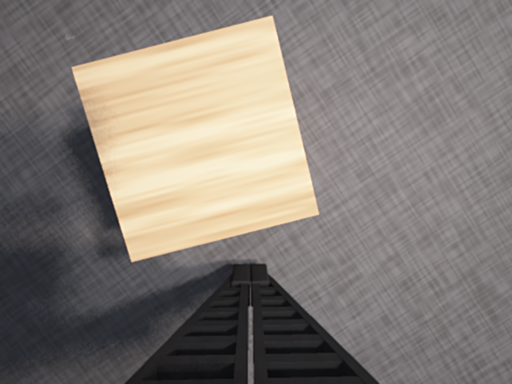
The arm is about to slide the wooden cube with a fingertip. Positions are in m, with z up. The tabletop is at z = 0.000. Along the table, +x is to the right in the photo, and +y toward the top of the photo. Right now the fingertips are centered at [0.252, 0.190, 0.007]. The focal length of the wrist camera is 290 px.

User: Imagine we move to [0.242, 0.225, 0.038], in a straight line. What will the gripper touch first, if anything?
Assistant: The wooden cube

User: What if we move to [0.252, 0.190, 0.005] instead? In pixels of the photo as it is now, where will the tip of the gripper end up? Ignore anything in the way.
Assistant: [250, 273]
